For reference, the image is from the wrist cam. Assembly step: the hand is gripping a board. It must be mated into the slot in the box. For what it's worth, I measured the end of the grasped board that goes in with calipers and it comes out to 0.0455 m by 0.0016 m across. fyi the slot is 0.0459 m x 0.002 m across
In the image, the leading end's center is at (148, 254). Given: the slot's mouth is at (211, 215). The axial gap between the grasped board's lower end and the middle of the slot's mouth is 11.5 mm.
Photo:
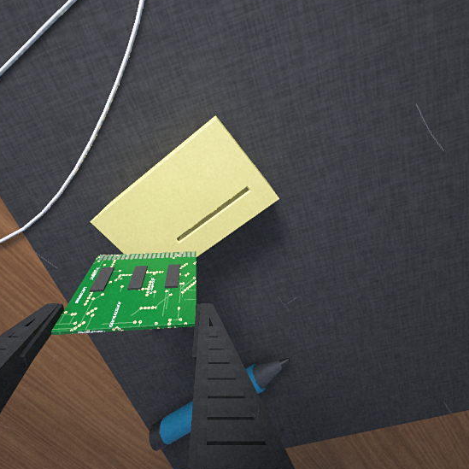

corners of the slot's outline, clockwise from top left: (176, 239), (247, 187), (249, 190), (178, 242)
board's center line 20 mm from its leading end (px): (138, 286)
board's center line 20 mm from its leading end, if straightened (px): (134, 285)
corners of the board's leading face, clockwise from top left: (99, 254), (195, 251), (195, 253), (99, 257)
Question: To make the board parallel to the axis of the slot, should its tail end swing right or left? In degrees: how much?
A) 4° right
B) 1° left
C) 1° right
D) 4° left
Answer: D
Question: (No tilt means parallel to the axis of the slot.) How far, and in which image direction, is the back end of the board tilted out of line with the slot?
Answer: 4° to the right
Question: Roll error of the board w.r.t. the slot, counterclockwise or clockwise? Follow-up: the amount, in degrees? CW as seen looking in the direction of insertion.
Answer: 39° clockwise
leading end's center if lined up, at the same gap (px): (211, 227)
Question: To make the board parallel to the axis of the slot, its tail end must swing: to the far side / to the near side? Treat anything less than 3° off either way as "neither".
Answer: neither
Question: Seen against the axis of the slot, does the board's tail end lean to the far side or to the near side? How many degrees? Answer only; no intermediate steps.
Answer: 1° to the far side
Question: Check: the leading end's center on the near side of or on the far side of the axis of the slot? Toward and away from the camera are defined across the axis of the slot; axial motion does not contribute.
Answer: far side
